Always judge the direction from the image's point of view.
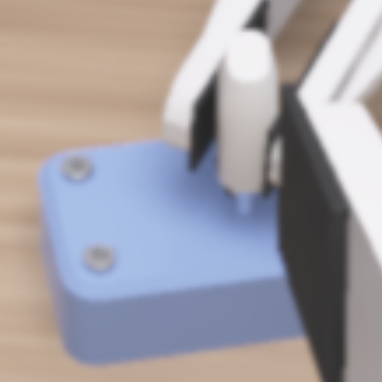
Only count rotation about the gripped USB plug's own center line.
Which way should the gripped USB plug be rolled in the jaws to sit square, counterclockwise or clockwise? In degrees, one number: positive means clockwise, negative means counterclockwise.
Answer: 24
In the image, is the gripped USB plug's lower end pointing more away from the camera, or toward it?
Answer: away
